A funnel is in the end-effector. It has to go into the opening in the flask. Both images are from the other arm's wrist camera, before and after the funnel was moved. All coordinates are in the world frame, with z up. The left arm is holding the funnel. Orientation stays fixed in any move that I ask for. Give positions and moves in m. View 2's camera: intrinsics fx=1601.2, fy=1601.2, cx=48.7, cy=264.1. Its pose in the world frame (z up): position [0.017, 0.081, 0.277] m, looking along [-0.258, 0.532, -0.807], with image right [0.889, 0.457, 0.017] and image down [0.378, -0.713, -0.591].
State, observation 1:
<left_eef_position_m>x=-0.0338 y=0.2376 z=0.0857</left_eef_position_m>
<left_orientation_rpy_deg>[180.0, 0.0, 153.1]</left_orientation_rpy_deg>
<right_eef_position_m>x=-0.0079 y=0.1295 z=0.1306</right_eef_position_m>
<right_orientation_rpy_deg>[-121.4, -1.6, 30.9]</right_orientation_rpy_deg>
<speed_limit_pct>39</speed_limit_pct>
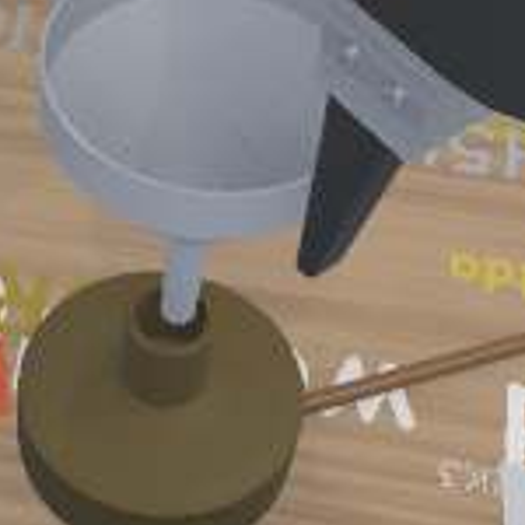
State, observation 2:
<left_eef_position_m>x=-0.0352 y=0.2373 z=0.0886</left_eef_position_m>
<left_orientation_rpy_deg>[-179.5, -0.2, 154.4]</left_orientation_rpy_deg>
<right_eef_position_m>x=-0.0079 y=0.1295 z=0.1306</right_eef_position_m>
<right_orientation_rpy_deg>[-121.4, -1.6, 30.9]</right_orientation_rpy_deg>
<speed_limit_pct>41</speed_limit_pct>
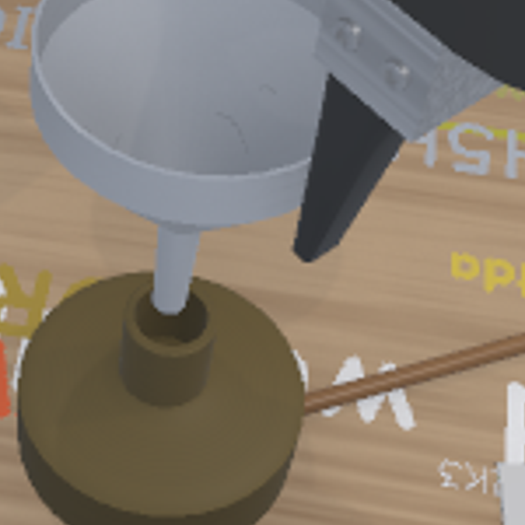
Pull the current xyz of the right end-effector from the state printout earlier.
x=-0.0079 y=0.1295 z=0.1306
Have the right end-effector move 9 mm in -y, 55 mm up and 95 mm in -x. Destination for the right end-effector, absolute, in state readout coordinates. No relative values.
x=-0.1029 y=0.1205 z=0.1856
